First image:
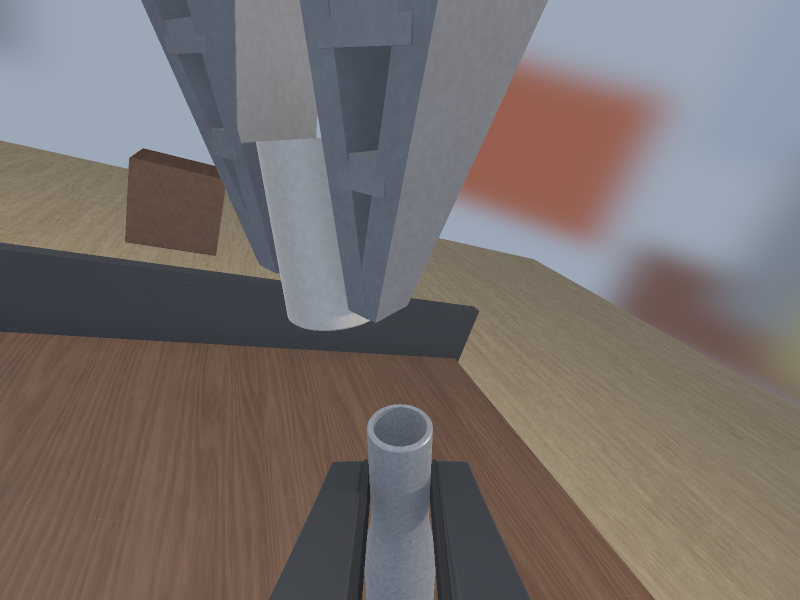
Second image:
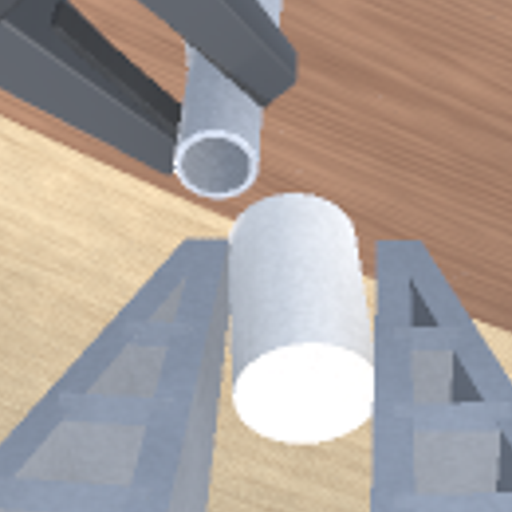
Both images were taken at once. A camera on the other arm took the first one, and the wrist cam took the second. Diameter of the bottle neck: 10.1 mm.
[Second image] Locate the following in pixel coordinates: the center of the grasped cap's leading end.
[291, 242]
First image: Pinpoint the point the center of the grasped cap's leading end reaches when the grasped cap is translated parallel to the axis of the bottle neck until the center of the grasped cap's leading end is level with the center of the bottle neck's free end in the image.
[344, 408]
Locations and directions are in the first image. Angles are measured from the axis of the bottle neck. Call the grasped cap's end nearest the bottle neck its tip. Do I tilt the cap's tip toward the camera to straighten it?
No.
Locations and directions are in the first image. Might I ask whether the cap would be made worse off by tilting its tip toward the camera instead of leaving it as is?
Yes
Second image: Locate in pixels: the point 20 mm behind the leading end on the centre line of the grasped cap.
[305, 376]
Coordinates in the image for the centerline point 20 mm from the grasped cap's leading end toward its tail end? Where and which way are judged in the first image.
[318, 160]
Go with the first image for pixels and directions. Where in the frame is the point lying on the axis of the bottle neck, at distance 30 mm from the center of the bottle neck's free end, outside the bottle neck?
[400, 234]
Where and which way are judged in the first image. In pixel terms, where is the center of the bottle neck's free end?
[400, 425]
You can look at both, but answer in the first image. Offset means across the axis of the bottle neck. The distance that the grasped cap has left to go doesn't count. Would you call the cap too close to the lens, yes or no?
No
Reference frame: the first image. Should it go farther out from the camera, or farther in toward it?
Farther in toward the camera, 4.6 mm.
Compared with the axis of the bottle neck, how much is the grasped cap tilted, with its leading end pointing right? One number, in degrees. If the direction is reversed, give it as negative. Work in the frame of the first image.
+2.7
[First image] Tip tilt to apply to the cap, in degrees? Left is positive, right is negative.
+2.7°
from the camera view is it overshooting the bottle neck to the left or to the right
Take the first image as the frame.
to the left
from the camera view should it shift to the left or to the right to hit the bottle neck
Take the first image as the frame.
to the right
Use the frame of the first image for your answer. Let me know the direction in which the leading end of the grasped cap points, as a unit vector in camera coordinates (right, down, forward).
[0.05, 0.92, 0.39]
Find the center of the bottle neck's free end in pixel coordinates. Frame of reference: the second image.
[216, 165]
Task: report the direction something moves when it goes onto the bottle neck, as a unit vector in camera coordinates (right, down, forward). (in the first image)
[0.00, 0.90, 0.44]
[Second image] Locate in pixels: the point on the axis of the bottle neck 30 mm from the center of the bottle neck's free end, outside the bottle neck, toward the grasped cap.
[198, 340]
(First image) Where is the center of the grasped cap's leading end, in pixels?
[337, 309]
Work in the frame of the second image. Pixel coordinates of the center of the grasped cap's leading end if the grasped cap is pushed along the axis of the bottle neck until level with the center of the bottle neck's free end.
[293, 145]
